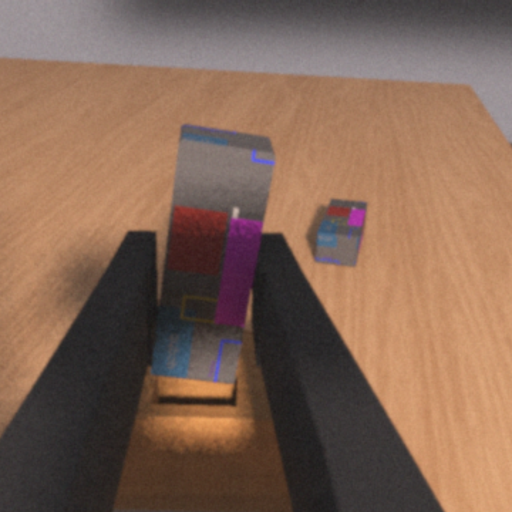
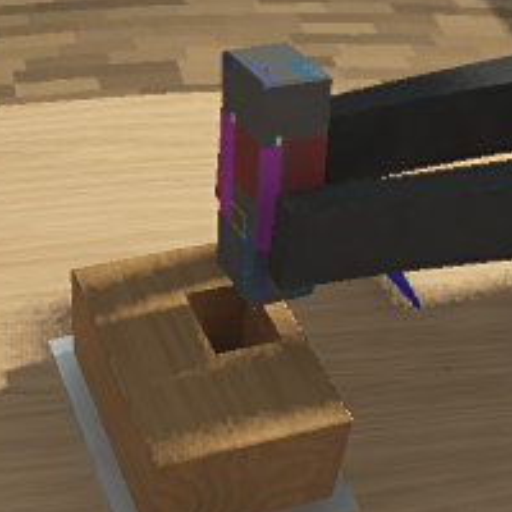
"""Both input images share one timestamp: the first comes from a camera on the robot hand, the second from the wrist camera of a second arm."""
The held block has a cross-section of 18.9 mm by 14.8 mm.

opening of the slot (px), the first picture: x=195, y=386
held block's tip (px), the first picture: x=192, y=364
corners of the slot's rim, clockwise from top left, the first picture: x=157, y=368, x=237, y=370, x=236, y=406, x=150, y=404
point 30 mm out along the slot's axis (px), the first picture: x=195, y=276
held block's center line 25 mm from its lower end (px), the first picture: x=207, y=267
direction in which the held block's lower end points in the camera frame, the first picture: [-0.16, 0.87, 0.47]
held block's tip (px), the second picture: x=263, y=280
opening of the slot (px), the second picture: x=233, y=316
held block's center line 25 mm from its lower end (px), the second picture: x=269, y=184
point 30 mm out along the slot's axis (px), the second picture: x=246, y=214
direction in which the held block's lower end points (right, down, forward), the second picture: [0.01, 0.67, 0.74]
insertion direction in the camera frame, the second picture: [-0.05, 0.58, 0.81]
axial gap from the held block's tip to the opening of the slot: 10.1 mm
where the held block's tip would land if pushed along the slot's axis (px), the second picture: x=258, y=312
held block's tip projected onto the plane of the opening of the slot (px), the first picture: x=192, y=400
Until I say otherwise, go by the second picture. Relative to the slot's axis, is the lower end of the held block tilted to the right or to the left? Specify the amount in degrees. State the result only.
4 deg right
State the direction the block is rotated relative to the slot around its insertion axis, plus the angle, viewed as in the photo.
counterclockwise, 2°
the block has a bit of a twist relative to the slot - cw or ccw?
ccw
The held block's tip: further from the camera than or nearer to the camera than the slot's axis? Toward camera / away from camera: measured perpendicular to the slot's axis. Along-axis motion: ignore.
further
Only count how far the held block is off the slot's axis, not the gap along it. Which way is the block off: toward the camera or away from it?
Away from the camera, 2.6 mm.
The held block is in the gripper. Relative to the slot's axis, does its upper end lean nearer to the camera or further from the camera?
further
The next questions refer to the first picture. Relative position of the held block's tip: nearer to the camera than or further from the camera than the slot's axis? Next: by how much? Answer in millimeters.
6.3 mm nearer
